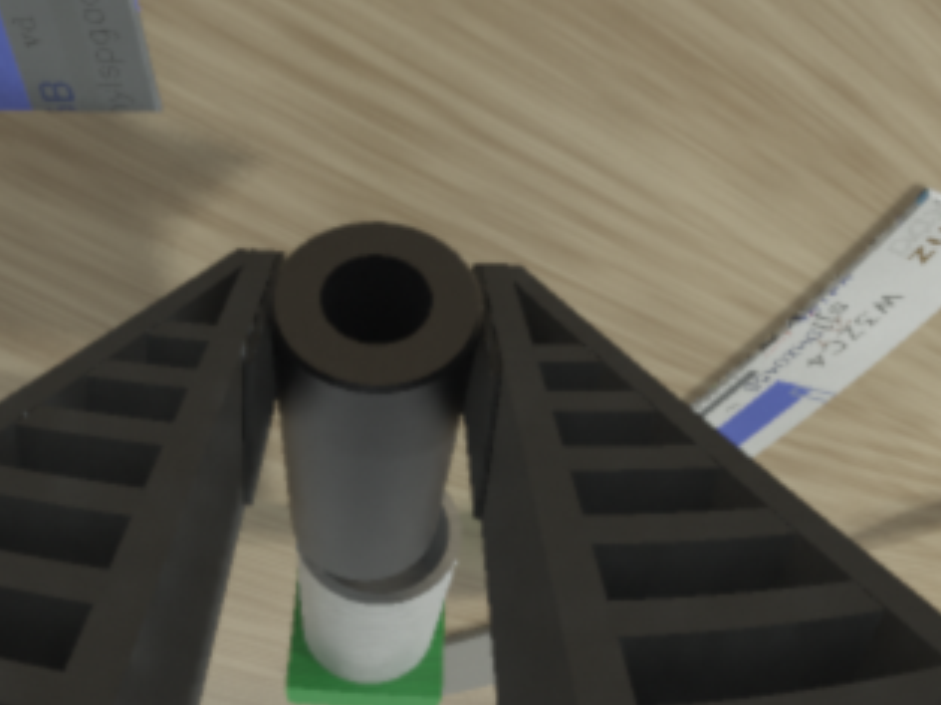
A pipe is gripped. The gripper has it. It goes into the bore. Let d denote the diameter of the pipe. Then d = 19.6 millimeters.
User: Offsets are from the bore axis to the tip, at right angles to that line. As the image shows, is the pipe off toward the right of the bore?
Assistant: No

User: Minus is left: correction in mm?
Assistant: 2.2 mm

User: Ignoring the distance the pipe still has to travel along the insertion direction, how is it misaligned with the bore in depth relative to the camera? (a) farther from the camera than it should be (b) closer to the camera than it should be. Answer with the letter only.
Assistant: b
